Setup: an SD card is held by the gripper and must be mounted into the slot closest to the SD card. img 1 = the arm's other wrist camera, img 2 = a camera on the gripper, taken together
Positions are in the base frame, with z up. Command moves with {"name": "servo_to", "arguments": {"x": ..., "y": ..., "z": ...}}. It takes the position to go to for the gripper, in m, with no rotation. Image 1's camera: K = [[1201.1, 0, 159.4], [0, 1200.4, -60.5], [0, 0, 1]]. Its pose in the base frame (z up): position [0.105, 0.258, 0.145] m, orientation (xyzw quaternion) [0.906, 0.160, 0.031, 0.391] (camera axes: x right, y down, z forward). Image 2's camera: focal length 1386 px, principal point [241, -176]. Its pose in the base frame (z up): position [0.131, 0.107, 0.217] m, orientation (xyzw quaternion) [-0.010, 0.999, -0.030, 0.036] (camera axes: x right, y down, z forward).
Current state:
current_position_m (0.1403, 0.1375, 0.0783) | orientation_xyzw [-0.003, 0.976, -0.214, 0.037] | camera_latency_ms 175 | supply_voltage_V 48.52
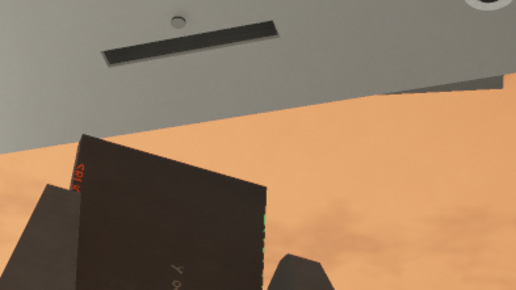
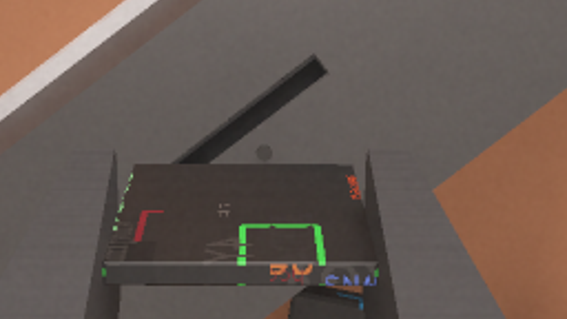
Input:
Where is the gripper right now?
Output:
(0.1403, 0.1375, 0.0783)
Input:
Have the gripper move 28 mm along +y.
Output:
{"name": "servo_to", "arguments": {"x": 0.1403, "y": 0.1655, "z": 0.0783}}
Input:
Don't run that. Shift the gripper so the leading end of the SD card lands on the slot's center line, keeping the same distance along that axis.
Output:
{"name": "servo_to", "arguments": {"x": 0.1404, "y": 0.1374, "z": 0.0783}}
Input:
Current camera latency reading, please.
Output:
175 ms
